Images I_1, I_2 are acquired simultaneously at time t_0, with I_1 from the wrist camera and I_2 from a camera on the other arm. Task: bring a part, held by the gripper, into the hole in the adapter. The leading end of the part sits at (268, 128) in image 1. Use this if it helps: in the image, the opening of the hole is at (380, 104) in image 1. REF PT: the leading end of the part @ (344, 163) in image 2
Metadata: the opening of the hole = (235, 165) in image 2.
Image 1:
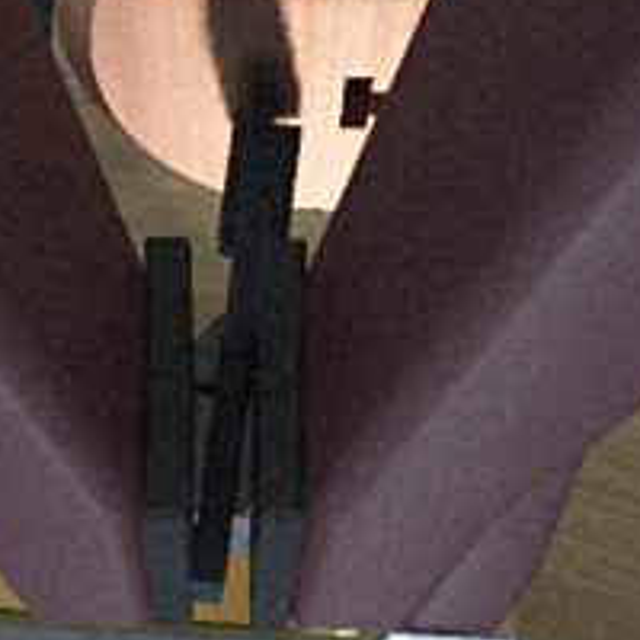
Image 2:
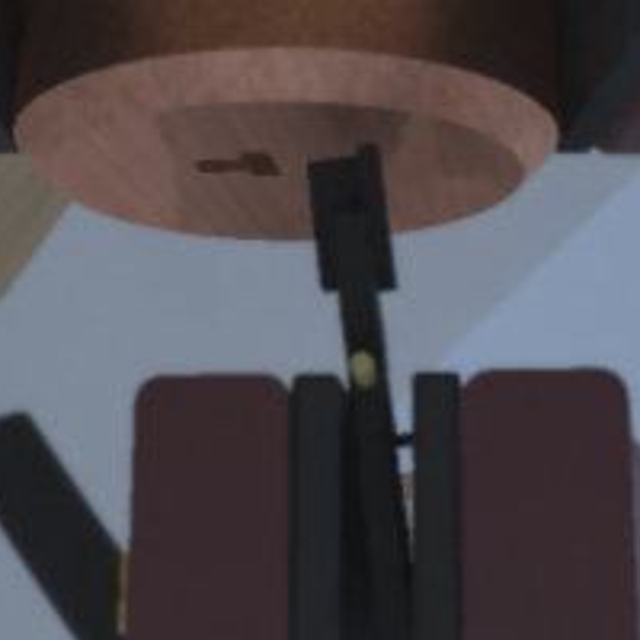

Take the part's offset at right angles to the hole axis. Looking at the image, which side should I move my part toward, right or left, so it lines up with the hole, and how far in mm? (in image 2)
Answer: Left, 6.6 mm

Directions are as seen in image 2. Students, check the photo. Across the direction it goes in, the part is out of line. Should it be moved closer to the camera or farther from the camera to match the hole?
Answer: Farther

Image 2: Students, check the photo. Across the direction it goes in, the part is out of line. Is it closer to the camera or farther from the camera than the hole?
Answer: Closer

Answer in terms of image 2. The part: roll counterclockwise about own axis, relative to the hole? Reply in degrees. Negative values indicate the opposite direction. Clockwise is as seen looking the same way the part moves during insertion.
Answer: -1

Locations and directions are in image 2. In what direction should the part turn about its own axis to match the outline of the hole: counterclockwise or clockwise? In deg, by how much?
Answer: Counterclockwise, 1°

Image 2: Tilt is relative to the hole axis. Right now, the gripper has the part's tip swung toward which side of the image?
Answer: Left

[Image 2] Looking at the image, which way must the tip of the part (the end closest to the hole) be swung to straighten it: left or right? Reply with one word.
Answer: right

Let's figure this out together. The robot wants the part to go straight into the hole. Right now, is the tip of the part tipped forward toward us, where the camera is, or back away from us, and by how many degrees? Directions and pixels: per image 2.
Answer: Back away from us, 8 degrees.

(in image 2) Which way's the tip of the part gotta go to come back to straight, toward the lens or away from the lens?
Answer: Toward
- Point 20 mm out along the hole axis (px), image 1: (385, 404)
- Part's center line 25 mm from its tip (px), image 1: (216, 516)
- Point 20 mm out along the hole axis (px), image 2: (230, 493)
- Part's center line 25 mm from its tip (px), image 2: (393, 585)
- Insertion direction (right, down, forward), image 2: [0.01, -0.98, 0.18]
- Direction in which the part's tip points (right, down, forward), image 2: [-0.09, -0.94, 0.32]
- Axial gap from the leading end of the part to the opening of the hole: 0.6 mm
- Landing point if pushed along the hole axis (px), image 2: (344, 152)
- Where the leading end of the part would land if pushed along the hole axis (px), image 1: (268, 119)

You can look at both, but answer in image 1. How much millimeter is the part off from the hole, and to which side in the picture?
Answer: 7.0 mm to the left

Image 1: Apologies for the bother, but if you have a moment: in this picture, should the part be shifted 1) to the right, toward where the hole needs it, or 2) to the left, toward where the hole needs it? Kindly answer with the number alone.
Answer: 1
